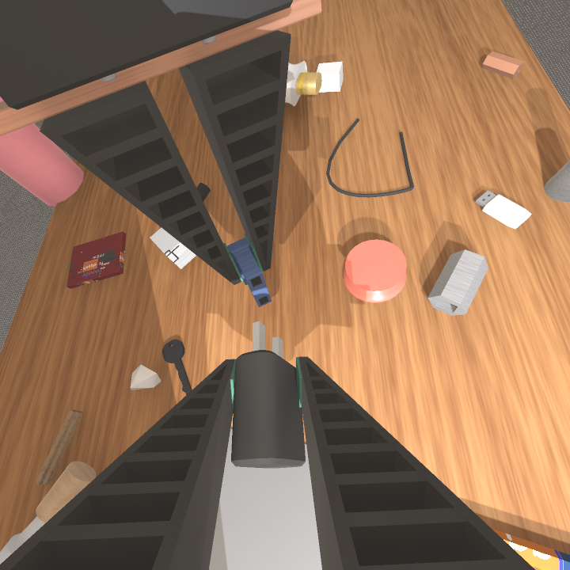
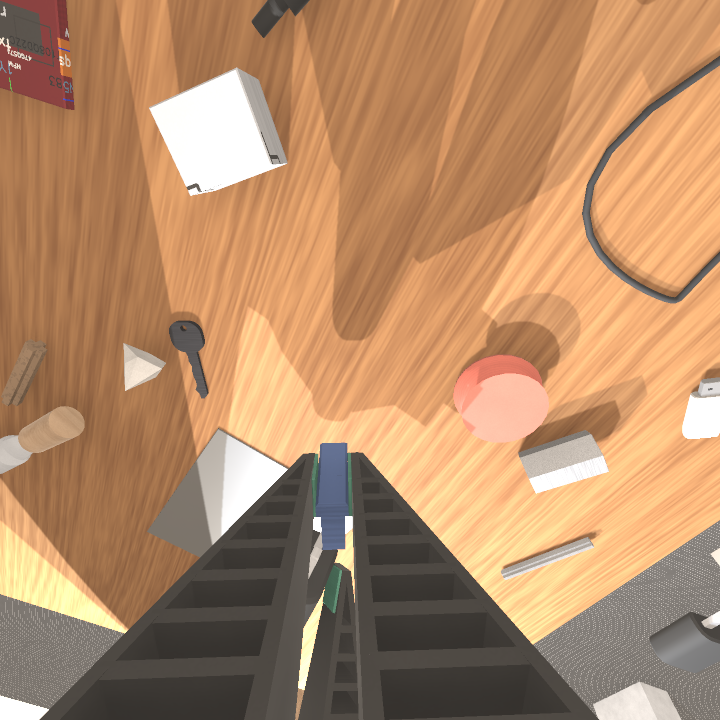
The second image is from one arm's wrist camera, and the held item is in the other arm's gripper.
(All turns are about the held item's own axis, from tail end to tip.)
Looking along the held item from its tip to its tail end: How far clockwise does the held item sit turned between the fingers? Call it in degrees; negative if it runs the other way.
26

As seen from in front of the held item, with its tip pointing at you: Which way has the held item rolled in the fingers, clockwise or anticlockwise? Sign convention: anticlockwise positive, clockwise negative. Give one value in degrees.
-26

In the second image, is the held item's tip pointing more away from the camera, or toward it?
Toward

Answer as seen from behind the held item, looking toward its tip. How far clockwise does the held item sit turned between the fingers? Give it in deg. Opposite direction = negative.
-26
